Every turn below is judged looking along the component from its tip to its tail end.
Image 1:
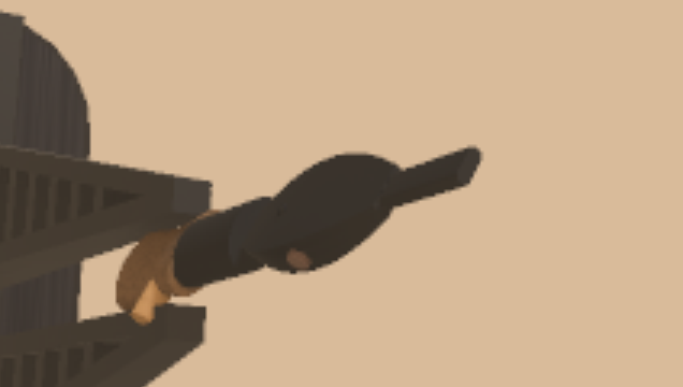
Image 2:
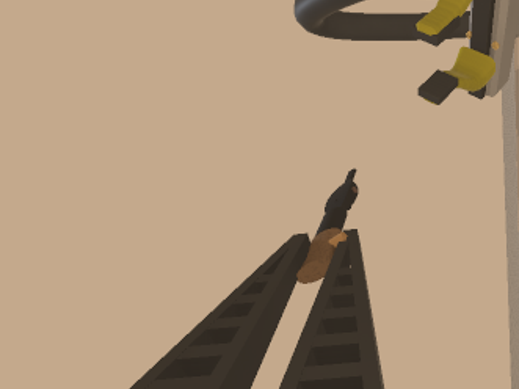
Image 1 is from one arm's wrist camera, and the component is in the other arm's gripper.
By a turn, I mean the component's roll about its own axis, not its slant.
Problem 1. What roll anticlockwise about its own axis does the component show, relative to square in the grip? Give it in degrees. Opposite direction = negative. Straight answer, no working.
-28.8
